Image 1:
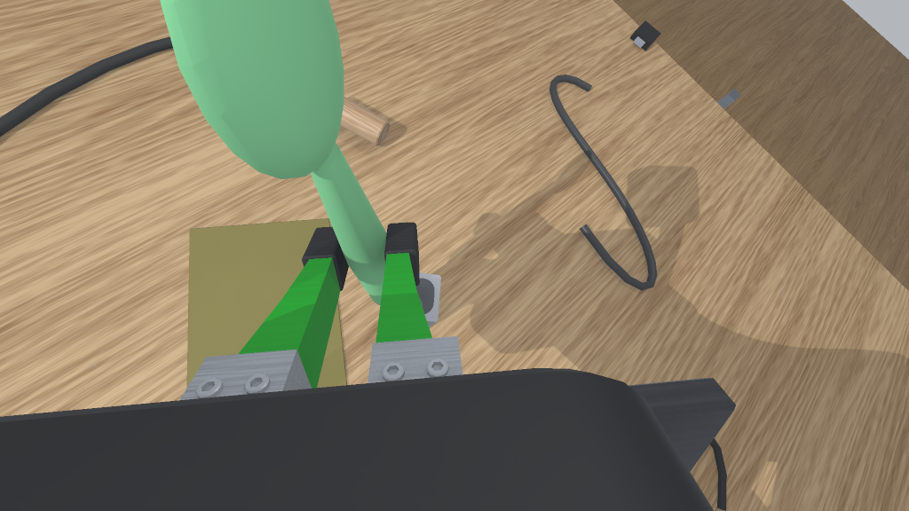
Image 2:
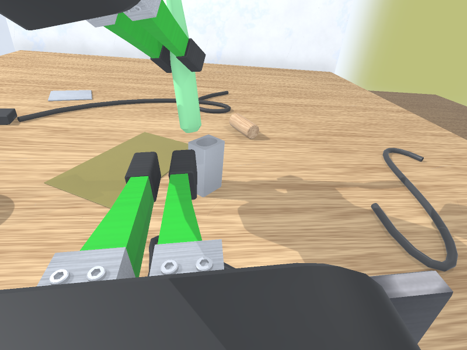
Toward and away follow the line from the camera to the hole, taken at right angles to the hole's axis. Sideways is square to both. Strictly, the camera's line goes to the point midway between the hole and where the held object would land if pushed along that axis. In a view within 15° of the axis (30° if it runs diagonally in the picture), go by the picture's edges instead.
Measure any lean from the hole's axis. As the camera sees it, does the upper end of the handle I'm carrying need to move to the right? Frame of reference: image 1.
Yes
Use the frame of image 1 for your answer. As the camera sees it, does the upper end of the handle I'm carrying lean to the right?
No
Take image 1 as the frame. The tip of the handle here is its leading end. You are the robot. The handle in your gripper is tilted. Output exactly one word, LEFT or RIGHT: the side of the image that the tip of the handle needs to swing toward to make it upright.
LEFT
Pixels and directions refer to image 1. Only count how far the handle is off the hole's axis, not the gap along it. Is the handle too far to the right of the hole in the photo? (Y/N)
N
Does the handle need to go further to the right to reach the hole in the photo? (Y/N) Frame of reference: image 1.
Y
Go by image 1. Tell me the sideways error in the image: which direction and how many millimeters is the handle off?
Left, 15.3 mm
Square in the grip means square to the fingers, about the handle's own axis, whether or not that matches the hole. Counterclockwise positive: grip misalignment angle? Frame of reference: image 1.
-29°
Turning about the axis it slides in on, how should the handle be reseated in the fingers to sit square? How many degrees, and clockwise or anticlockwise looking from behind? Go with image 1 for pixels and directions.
29 degrees anticlockwise
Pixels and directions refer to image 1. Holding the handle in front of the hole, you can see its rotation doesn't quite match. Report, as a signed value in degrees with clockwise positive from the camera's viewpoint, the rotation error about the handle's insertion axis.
+20 degrees
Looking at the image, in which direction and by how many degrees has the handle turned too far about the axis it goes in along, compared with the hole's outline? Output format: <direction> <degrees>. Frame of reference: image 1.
clockwise 20
